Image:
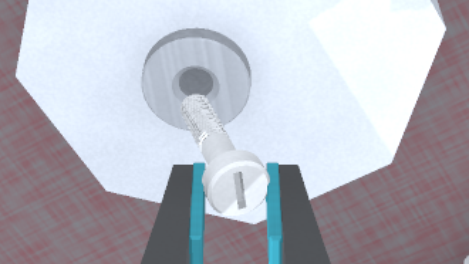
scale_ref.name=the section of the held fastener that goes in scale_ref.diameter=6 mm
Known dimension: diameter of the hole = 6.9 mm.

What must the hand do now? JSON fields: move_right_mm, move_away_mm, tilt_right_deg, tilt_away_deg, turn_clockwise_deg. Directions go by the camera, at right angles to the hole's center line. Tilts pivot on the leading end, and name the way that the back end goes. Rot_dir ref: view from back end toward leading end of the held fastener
{"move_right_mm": -0.2, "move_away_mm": -2.5, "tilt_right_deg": -19, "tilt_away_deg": 4, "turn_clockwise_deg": 0}
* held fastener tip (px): [194, 106]
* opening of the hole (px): [195, 86]
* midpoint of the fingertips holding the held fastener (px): [235, 178]
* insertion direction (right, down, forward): [0.04, -0.50, 0.87]
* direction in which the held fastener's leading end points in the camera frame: [-0.28, -0.45, 0.85]
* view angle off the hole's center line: 31°
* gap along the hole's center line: 3.5 mm
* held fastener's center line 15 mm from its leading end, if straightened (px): [189, 149]
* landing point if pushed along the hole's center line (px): [195, 97]
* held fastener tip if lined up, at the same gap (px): [194, 95]
